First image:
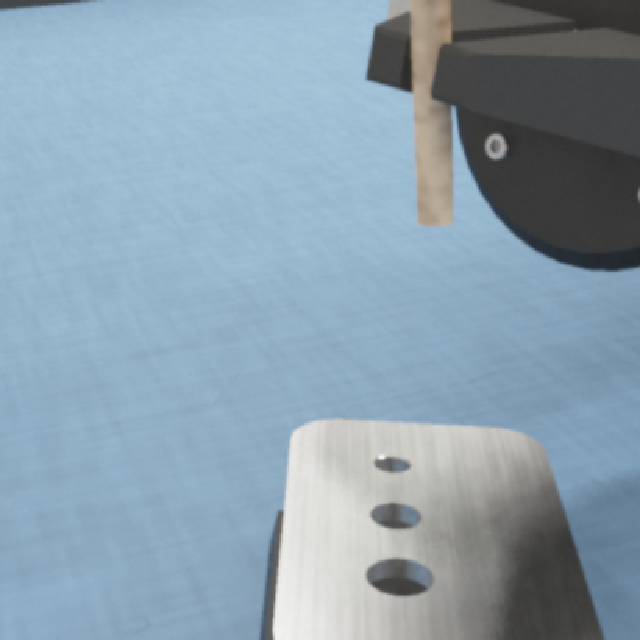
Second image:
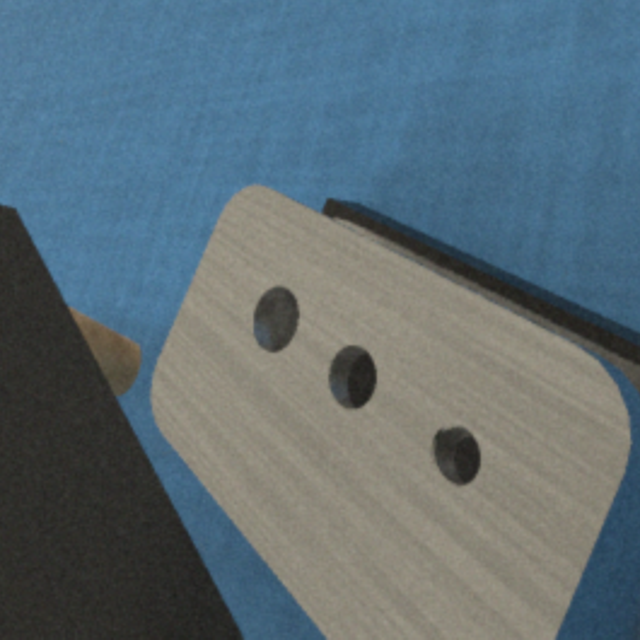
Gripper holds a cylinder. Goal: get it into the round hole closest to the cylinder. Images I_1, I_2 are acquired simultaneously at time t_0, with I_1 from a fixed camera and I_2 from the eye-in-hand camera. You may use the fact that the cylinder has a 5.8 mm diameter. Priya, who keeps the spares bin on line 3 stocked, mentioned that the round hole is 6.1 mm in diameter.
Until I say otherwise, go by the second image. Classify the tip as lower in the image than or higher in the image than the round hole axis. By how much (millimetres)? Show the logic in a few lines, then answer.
Tip at [124, 368], round hole at [455, 454]
Gap along the axis ≈ 44.3 mm
Pushed straight in, it lands at [439, 479]
Its miss has a component of 29.3 px down in the image
Scale that way ≈ 9.08 px/mm
Offset = 29.3 / 9.08 = 3.2 mm
Final answer: lower, 3.2 mm
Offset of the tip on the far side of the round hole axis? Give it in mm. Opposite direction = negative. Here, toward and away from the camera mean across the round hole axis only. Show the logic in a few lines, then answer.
The second image: tip at [124, 368], round hole at [455, 454]
The first image: tip at [435, 220], round hole at [392, 463]
Let g be the gap along the axis, d the offset away from the second image's camera, and s the offset downward in the second image
s ≈ 3.2 mm
In the second image it looks 30.3 mm out along the axis: 0.66 g + 0.75 d - 0.01 s = 30.3
In the first image it looks 39.0 mm out along the axis: 0.88 g - 0.43 d + 0.17 s = 39.0
Solving: g = 44.4 mm, d = 1.4 mm
Final answer: 1.4
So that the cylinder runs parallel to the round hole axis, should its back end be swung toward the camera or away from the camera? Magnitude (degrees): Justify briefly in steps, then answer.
If it were straight, the cylinder would be seen about 58° from end-on
It's seen about 60° from end-on
Its back end leans 60 - 58 = 2° away from the camera, so its tip points toward the camera
Final answer: toward, 2°
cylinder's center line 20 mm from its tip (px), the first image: [432, 93]
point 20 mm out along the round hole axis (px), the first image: [401, 359]
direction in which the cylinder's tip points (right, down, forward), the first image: [0.03, 0.84, 0.54]
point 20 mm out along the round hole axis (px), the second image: [320, 405]
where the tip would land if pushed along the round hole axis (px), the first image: [412, 466]
